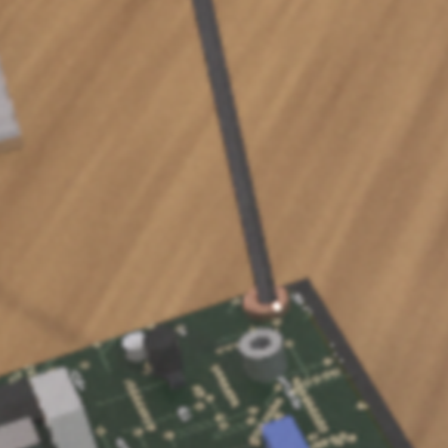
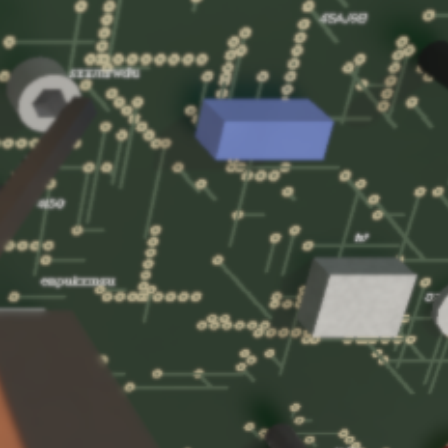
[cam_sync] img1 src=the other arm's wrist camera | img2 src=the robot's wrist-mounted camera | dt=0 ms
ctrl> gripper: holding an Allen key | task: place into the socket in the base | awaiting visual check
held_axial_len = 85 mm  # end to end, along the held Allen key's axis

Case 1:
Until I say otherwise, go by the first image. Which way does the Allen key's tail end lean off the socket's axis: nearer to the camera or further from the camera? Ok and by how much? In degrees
29° further
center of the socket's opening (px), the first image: (260, 343)
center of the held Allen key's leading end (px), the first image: (268, 303)
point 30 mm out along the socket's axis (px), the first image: (219, 170)
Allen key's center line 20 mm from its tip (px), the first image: (237, 161)
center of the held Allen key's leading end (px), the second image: (80, 109)
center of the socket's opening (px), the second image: (49, 103)
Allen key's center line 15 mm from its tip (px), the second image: (46, 157)
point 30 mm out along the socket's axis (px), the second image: (161, 258)
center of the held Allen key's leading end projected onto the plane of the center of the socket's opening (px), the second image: (58, 81)
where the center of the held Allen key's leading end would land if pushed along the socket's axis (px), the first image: (277, 340)

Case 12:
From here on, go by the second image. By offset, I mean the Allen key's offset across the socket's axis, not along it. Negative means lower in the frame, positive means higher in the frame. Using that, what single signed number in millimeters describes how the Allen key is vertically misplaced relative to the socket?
+2.3 mm
